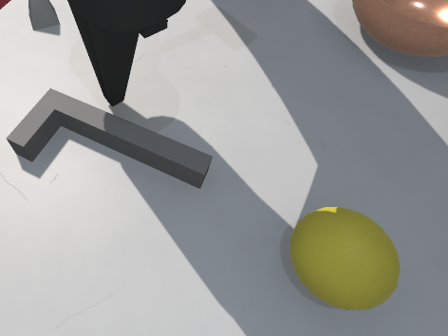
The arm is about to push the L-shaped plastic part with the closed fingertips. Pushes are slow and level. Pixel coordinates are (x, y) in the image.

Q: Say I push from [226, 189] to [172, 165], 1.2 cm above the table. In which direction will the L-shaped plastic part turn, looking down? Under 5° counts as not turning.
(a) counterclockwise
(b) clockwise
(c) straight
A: c
